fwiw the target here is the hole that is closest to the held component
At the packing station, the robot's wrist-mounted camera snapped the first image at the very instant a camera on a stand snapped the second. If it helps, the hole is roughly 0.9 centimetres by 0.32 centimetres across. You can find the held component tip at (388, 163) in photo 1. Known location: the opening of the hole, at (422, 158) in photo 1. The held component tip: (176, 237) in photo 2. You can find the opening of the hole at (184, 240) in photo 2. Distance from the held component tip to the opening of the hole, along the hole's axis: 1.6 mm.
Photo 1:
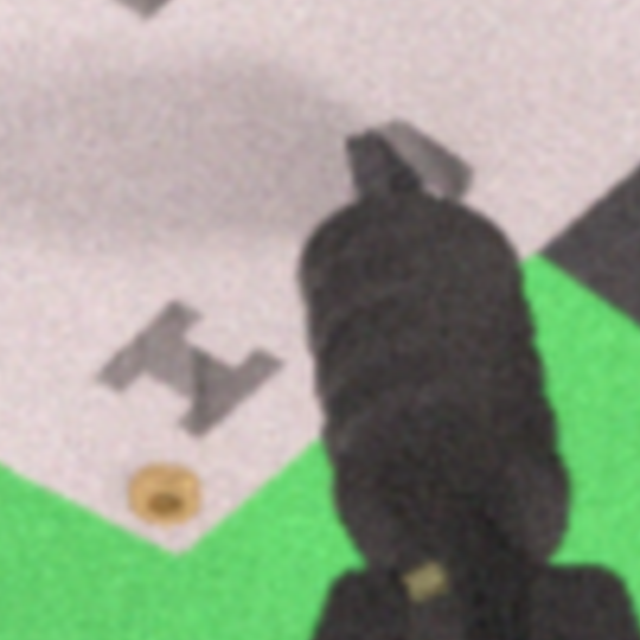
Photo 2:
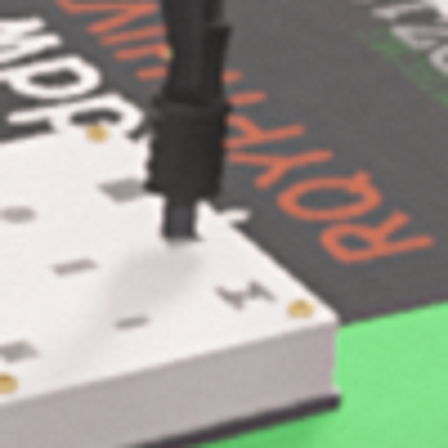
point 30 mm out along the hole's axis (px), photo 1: (443, 481)
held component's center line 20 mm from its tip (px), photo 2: (186, 147)
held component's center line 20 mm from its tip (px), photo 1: (431, 382)
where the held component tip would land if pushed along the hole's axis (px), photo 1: (387, 147)
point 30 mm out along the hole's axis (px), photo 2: (188, 108)

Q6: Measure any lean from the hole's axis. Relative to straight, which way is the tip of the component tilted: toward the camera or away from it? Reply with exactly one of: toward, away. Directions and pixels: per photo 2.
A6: toward

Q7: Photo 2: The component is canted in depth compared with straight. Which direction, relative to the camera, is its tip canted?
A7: Toward the camera

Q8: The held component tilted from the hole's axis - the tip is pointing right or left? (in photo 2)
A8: left

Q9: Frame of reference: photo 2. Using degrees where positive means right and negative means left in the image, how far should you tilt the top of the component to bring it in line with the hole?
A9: -4°
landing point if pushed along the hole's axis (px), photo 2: (176, 245)

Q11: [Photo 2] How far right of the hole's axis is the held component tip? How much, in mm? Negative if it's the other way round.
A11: -2

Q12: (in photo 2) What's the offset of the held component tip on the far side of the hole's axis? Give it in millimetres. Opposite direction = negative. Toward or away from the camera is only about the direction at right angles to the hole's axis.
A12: -2

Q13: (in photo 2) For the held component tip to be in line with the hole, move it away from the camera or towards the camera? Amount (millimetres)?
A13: 2 mm away

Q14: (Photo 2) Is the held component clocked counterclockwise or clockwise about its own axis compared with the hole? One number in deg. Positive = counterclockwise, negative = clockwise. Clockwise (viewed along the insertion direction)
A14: -17

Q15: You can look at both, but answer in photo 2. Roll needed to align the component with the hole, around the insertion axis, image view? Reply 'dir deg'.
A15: ccw 17

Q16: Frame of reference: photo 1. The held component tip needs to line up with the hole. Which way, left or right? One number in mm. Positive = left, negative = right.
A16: -2

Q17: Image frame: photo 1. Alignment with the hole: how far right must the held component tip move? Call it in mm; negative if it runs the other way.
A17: +2
